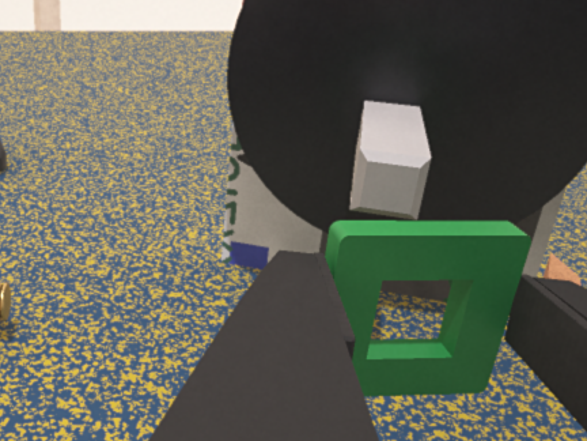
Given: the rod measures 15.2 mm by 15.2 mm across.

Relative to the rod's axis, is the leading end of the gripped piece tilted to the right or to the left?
Left
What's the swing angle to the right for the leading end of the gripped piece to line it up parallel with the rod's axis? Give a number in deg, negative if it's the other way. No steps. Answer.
21
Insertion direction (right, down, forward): [0.28, -0.40, 0.88]
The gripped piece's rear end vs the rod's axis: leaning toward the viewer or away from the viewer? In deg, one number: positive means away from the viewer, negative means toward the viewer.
4
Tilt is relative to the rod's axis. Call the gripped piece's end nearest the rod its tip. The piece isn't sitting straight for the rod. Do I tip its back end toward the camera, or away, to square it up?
Toward
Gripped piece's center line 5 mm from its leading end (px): [416, 317]
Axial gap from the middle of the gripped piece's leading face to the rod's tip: 33 mm
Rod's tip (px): [389, 187]
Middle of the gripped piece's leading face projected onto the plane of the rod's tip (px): [400, 227]
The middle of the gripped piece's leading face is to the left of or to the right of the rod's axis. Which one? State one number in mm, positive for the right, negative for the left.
2
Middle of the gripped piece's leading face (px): [405, 302]
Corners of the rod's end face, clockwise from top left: [367, 160], [420, 168], [410, 214], [359, 206]
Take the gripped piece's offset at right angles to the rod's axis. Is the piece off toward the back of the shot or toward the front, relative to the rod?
Toward the back
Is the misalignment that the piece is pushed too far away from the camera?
Yes
